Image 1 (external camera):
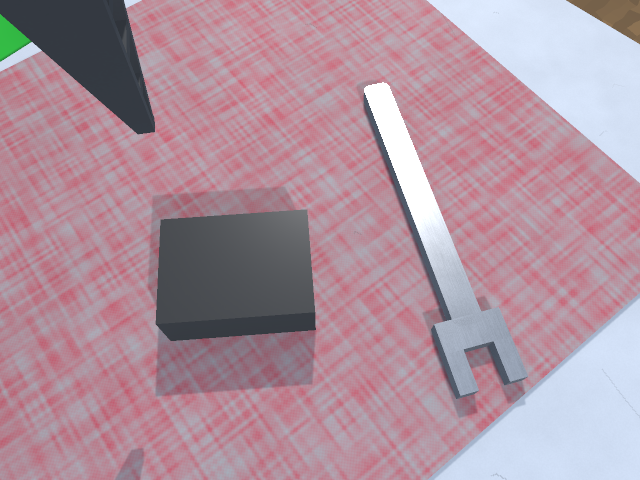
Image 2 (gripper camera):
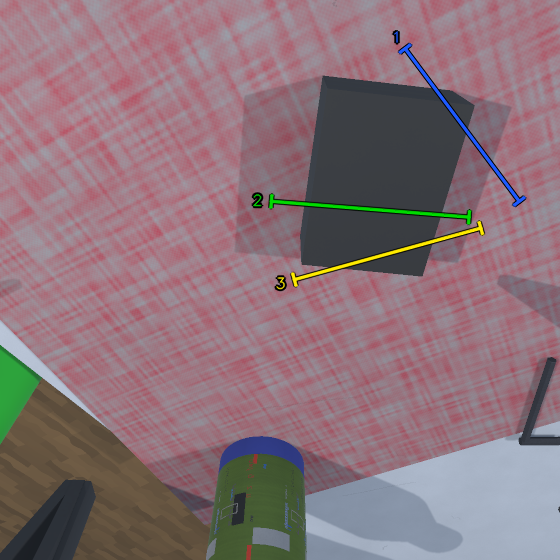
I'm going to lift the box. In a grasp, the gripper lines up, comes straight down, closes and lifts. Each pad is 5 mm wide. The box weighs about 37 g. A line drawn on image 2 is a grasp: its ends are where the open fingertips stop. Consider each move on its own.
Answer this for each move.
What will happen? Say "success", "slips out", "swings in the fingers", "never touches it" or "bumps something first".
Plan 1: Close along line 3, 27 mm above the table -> slips out
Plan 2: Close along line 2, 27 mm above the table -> success
